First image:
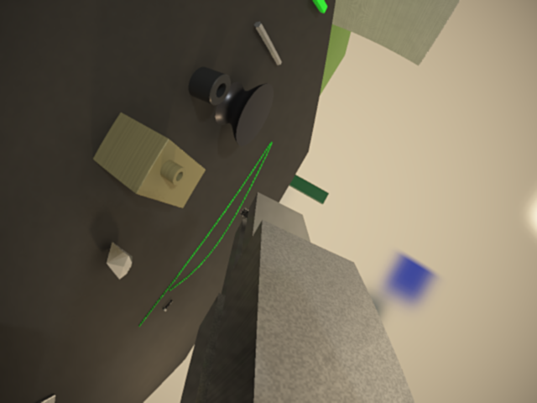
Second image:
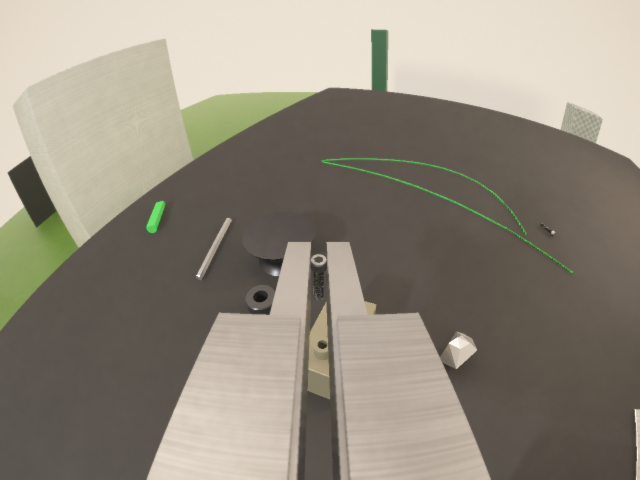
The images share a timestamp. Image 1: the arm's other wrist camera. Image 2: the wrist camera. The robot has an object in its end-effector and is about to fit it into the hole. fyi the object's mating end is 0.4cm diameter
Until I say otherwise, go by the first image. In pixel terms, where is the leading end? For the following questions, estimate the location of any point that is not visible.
(242, 211)
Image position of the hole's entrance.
(179, 176)
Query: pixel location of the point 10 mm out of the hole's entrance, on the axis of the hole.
(195, 186)
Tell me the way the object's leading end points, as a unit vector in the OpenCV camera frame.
[-0.83, -0.54, 0.13]
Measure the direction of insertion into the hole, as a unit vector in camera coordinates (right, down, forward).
[-0.86, -0.49, 0.15]
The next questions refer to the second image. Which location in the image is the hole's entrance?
(322, 344)
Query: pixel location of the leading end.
(318, 296)
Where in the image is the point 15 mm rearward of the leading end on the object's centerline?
(318, 271)
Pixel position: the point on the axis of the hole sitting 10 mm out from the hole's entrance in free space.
(321, 334)
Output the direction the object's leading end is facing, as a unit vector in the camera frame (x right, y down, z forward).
[0.00, 0.75, 0.66]
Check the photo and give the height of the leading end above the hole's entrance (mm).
34.2
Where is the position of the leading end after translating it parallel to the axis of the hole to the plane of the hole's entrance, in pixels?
(322, 338)
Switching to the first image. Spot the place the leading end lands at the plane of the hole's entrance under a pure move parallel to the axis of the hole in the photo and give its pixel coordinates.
(183, 175)
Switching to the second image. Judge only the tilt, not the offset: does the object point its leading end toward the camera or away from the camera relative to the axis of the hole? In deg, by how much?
0 degrees
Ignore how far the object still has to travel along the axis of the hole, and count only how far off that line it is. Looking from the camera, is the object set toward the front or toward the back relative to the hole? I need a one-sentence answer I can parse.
It is set toward the back.
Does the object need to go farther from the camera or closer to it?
Closer to the camera, by 3.3 mm.
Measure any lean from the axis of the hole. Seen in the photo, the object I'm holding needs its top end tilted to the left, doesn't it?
Yes
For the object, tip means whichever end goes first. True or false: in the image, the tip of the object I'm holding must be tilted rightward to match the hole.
True
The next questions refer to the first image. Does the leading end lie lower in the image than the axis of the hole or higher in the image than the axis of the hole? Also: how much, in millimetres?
1.4 mm higher
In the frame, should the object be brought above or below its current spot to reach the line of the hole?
Below
